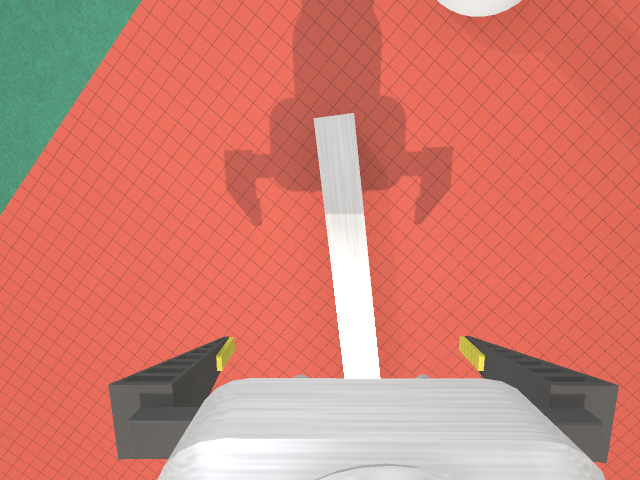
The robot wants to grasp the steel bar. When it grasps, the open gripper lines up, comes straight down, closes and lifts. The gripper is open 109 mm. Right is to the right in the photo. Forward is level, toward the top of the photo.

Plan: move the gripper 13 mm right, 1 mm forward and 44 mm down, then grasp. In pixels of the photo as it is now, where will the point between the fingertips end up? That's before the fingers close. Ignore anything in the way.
(360, 306)

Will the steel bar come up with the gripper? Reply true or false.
false
